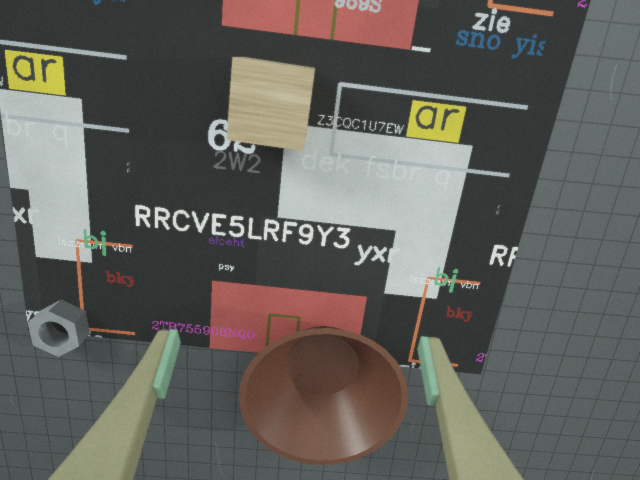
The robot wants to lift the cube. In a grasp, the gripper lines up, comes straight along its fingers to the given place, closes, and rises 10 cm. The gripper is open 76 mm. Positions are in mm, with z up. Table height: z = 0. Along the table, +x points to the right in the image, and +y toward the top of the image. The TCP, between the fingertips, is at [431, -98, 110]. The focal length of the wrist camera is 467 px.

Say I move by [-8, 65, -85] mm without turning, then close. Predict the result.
It's held firmly, and lifts cleanly.
